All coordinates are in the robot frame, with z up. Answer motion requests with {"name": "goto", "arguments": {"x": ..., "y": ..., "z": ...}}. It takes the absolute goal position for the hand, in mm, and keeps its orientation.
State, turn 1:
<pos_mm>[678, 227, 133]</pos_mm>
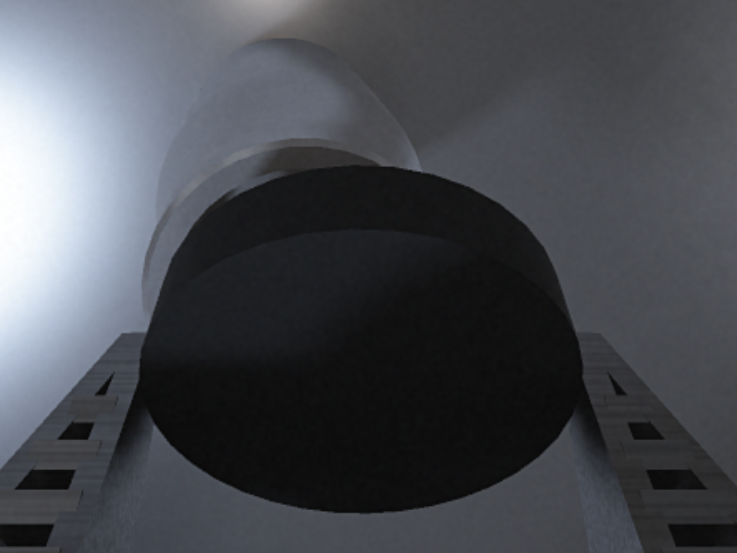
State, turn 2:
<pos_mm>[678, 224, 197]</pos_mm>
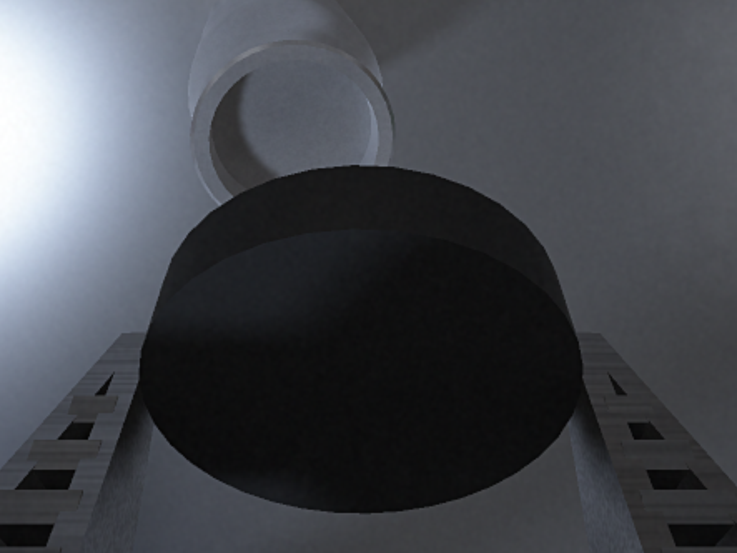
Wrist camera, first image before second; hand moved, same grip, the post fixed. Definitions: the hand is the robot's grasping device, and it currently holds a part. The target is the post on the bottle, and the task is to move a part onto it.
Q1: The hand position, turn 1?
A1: [678, 227, 133]
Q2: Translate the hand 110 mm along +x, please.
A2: {"name": "goto", "arguments": {"x": 788, "y": 224, "z": 197}}
